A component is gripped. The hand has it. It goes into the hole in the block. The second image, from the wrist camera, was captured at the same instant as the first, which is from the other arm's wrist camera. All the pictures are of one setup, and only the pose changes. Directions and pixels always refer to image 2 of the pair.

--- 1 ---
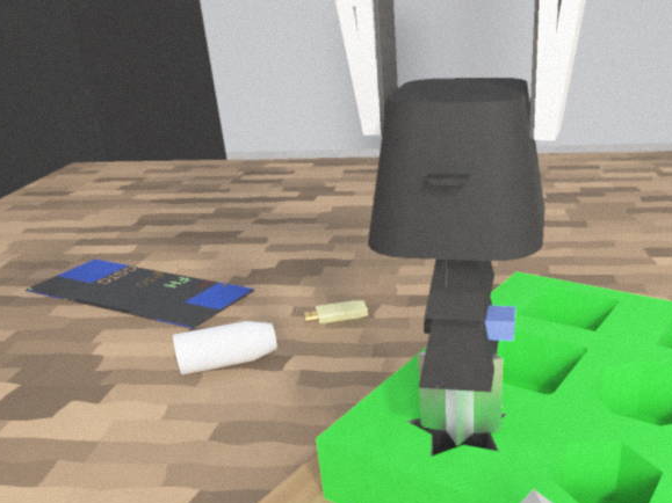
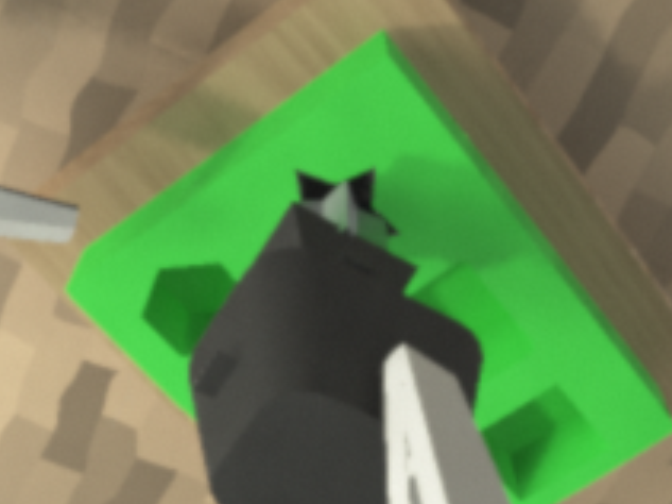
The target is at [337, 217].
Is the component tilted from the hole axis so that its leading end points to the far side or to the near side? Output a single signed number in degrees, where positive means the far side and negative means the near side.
0.0
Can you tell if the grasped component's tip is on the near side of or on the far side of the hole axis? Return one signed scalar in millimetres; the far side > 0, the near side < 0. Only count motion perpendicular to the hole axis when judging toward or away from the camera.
1
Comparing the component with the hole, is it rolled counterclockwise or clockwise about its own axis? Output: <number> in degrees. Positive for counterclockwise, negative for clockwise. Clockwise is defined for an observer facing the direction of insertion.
21.6
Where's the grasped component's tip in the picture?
[334, 223]
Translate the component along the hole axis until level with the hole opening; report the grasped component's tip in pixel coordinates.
[334, 220]
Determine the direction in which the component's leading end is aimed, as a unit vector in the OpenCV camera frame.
[0.00, -0.28, 0.96]

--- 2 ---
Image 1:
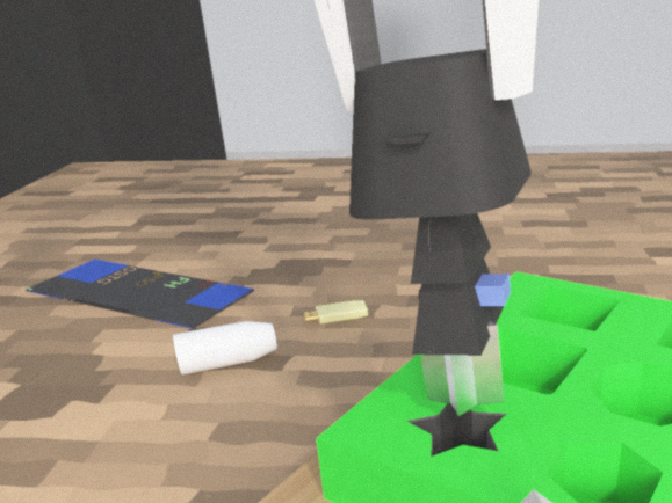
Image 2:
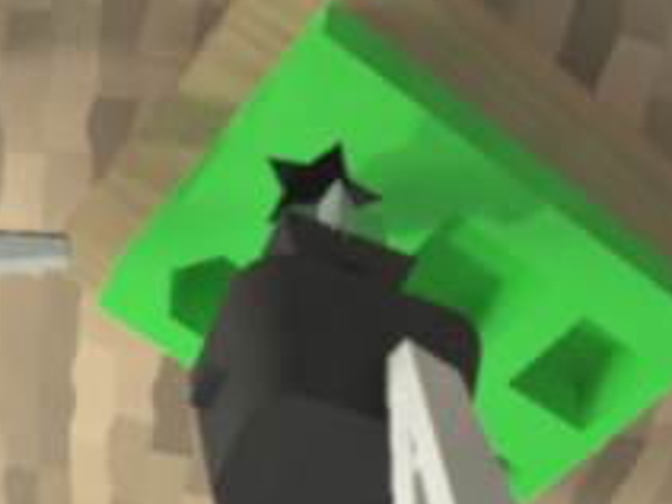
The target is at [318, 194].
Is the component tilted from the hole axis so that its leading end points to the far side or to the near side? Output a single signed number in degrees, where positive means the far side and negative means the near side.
5.7
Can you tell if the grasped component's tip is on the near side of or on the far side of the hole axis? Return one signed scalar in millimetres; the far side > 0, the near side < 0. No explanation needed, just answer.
3
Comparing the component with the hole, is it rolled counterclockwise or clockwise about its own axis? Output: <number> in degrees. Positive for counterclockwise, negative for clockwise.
14.9
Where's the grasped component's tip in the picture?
[334, 224]
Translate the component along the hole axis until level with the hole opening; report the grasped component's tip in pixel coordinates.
[336, 207]
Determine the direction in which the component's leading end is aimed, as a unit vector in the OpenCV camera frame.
[0.00, -0.28, 0.96]

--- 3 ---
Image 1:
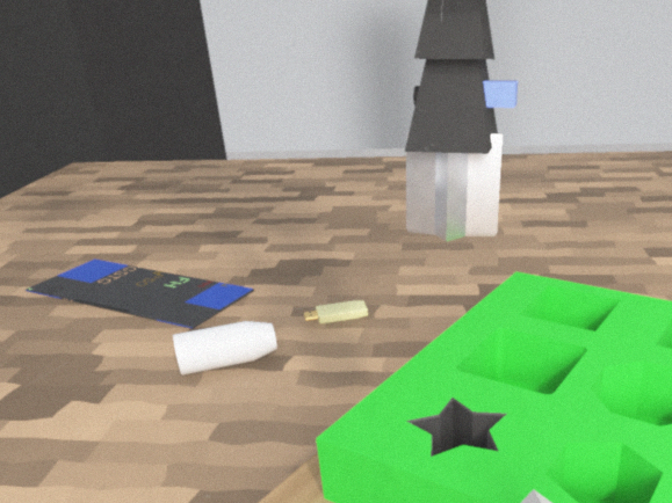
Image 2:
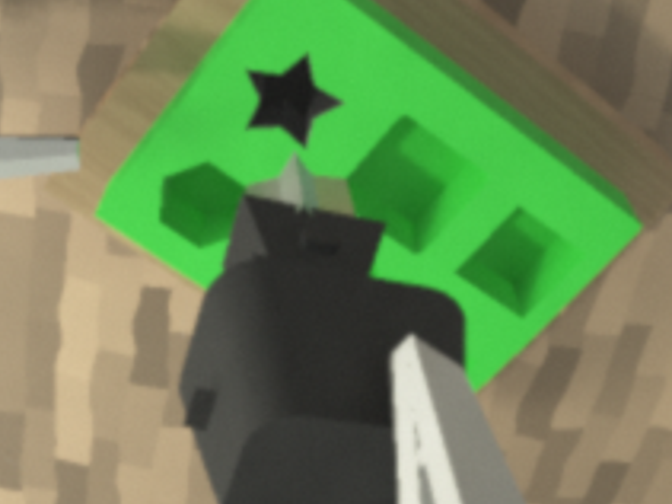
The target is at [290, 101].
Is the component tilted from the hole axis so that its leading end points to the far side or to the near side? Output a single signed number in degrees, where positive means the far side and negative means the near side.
-2.6
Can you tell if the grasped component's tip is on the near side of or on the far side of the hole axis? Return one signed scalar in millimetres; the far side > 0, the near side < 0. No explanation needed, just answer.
-1
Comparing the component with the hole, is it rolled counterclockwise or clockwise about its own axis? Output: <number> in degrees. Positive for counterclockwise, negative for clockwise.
21.3
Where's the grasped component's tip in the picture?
[296, 194]
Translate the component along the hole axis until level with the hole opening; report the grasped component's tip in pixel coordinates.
[302, 99]
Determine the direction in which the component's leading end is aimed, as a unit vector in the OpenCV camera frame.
[-0.11, -0.38, 0.92]

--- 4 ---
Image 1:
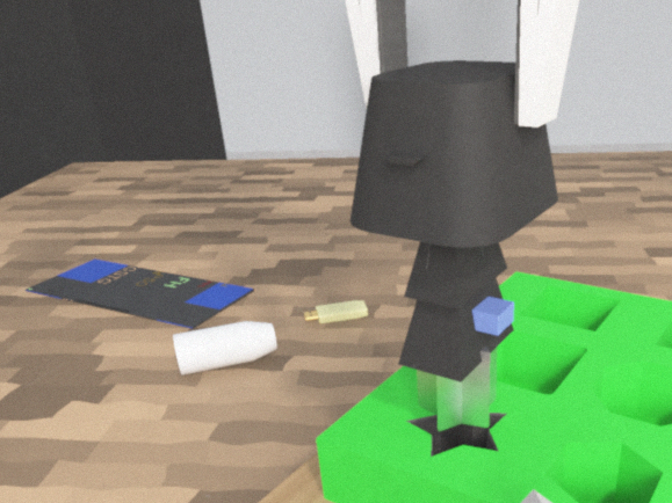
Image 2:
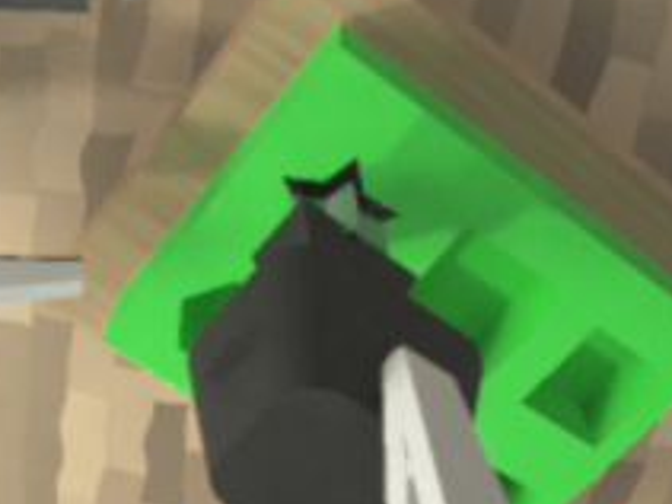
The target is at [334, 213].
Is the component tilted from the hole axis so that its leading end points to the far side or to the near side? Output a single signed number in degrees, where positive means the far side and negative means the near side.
0.0
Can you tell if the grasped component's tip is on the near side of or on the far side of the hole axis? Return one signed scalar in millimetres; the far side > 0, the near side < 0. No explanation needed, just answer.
0
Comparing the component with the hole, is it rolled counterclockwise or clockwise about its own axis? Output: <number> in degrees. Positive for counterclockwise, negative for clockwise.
0.0
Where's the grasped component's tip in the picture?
[334, 223]
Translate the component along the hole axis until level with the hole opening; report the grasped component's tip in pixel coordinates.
[334, 213]
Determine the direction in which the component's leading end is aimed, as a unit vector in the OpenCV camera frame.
[0.00, -0.28, 0.96]

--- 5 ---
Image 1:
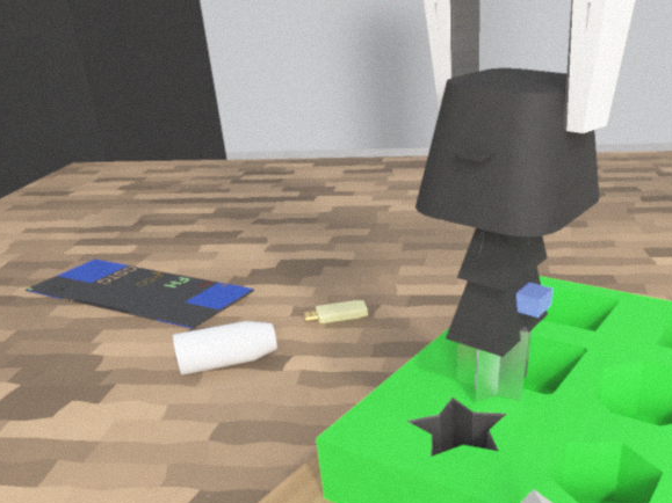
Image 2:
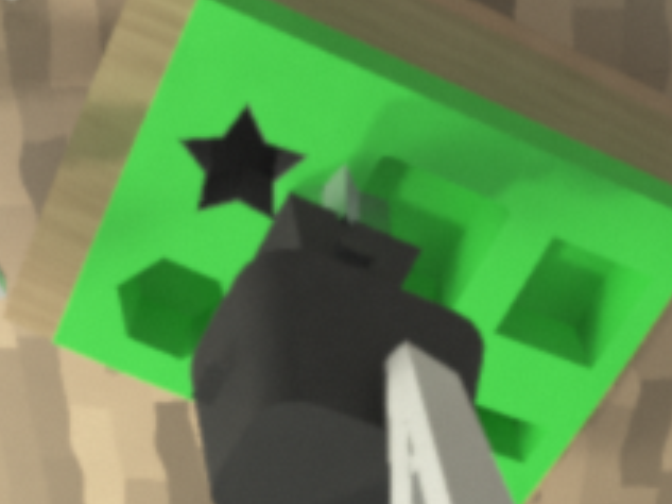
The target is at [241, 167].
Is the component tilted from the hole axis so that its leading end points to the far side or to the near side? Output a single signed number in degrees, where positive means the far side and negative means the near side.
-3.3
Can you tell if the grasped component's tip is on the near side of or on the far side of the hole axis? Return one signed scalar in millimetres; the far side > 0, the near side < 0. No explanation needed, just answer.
7
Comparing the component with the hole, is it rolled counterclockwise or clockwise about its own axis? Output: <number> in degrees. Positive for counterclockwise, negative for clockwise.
-1.0
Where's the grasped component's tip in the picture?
[337, 206]
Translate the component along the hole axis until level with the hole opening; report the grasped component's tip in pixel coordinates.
[337, 205]
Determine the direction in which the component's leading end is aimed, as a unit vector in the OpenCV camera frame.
[0.01, -0.34, 0.94]

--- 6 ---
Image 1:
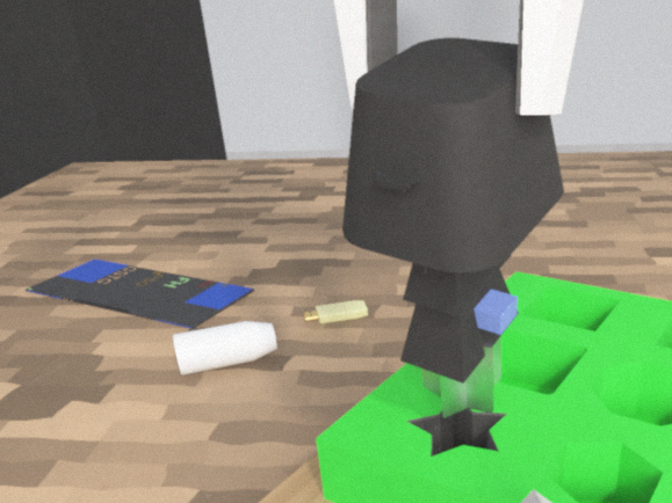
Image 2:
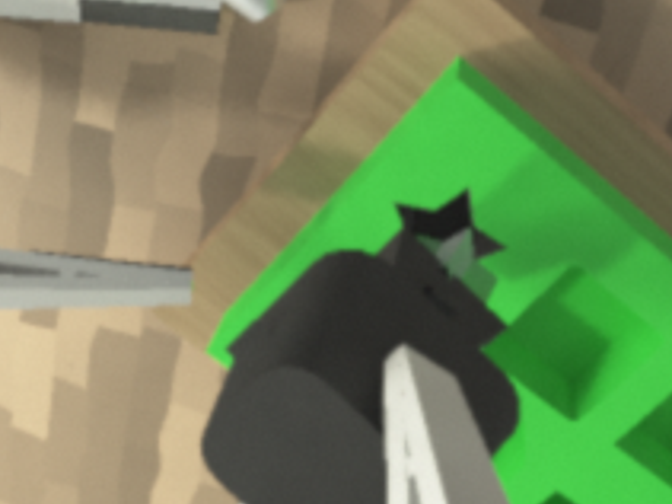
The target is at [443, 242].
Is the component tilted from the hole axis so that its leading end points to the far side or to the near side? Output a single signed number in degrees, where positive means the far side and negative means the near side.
3.4
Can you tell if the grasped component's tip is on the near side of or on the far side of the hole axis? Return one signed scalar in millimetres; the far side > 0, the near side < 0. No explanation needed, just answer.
2
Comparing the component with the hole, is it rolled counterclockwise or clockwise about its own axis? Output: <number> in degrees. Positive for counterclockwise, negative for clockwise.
-0.8
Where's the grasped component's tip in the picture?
[450, 267]
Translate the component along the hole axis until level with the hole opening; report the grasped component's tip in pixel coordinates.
[451, 249]
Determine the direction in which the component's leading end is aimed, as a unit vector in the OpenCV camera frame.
[0.33, -0.16, 0.93]
